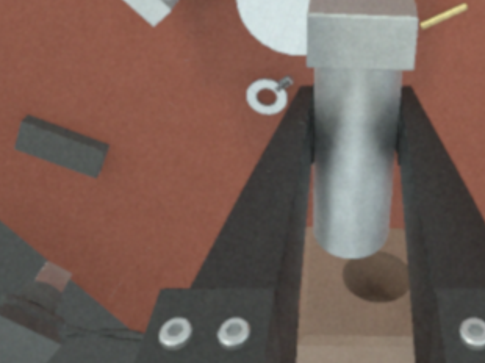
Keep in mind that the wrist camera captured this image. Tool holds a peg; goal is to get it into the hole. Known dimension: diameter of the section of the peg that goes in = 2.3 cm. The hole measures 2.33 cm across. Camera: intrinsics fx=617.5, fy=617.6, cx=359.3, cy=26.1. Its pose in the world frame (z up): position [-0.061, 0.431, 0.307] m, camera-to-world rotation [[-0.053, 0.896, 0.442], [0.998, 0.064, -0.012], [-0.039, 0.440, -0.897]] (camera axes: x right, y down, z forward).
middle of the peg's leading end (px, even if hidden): x=350, y=231
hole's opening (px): x=377, y=275
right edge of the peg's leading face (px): x=383, y=234
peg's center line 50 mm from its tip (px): x=357, y=95
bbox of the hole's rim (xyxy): [342, 250, 412, 302]
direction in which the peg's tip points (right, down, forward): [-0.04, 0.88, 0.46]
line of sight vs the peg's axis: 44 degrees
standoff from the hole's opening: 23.2 mm
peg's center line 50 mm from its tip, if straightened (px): x=359, y=85
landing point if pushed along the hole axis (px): x=347, y=290
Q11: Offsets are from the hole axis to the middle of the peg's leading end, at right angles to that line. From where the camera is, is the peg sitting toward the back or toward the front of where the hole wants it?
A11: front
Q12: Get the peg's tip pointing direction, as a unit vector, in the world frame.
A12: [1.00, 0.01, -0.03]
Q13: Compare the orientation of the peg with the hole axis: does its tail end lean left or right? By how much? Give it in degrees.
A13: 0 degrees
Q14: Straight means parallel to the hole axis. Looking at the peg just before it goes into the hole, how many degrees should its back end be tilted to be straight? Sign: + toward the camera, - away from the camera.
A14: -6°
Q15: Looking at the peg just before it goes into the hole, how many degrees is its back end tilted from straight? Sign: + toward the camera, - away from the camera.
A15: +6°
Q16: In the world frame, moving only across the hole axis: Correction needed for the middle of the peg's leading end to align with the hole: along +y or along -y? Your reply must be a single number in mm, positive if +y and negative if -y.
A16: 9.6
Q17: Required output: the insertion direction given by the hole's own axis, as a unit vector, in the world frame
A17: [1.00, 0.00, 0.09]
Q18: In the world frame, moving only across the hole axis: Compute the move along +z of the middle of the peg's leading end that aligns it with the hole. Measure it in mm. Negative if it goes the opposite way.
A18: -7.3
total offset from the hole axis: 12.0 mm
